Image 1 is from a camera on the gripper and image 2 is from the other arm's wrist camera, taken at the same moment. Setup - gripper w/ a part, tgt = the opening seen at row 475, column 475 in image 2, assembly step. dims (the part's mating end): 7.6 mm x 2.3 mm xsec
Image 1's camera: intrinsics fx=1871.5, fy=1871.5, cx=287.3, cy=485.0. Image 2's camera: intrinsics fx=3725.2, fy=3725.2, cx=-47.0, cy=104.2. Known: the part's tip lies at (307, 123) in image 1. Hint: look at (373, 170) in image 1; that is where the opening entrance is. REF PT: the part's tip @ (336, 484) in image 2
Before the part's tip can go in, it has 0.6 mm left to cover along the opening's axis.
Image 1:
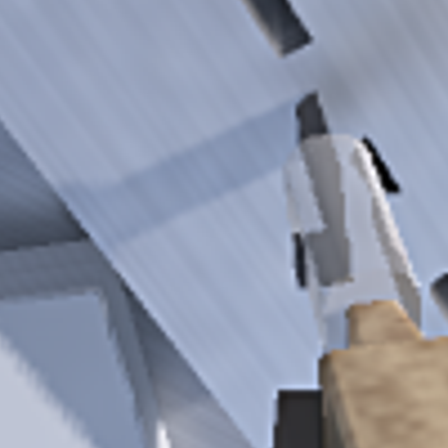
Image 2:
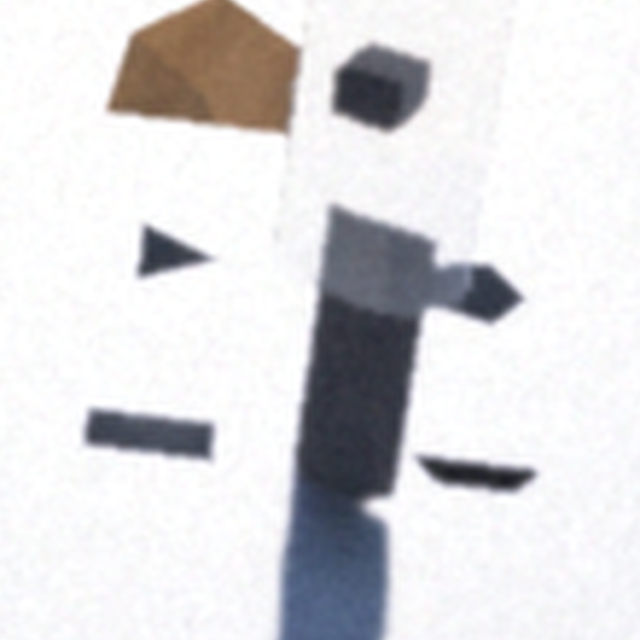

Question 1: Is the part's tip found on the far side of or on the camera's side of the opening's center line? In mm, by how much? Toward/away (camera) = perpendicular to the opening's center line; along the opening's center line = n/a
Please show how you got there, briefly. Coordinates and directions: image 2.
Image 2: leading end at (336, 484), opening at (475, 475)
Image 1: leading end at (307, 123), opening at (373, 170)
Let g be the gap along the axis, d the offset away from image 2's camera, and s the offset to the right in image 2
s ≈ -8.5 mm
In image 2 it looks -2.5 mm out along the axis: 0.75 g + 0.66 d + 0.02 s = -2.5
In image 1 it looks -6.9 mm across the axis (right is positive): 0.94 d + 0.35 s = -6.9
Solving: g = 0.6 mm, d = -4.2 mm
Answer: camera's side, 4.2 mm
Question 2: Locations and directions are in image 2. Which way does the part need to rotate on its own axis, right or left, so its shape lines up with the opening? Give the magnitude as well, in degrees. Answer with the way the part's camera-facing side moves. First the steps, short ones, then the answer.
Across its leading end, its midline runs from (285, 464) to (387, 504)
Matched to the opening, that would run from (279, 477) to (393, 491)
So it's rolled about 27° left
Answer: right, 27°
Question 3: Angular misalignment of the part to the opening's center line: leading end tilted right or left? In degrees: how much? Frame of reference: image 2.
right, 2°
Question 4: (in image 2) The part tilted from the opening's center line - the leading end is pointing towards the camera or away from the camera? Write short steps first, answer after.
Leading end at (336, 484)
30 mm back along its center line: (401, 62)
If it were straight, that would be at (405, 109)
The difference has a component of 51.4 px away from the camera
At about 9.96 px/mm, that's 51.4 / 9.96 = 5.2 mm
Its tail end leans asin(5.2 / 30) = 10° that way, so its leading end points towards the camera
Answer: towards
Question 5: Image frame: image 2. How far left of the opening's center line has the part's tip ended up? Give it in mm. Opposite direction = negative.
8.5
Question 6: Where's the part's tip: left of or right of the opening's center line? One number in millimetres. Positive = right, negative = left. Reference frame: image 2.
-8.5
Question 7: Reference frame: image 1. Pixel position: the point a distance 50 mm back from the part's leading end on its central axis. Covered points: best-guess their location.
(386, 370)
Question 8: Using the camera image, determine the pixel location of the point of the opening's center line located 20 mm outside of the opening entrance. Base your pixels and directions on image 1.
(376, 275)
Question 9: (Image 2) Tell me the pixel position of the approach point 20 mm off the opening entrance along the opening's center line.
(527, 234)
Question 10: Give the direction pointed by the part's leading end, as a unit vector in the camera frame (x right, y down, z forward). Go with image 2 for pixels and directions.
[-0.08, 0.89, 0.46]
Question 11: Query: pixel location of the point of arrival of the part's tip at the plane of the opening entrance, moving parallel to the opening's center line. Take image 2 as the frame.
(335, 491)
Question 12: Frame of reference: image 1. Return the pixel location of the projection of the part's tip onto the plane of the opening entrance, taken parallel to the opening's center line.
(307, 120)
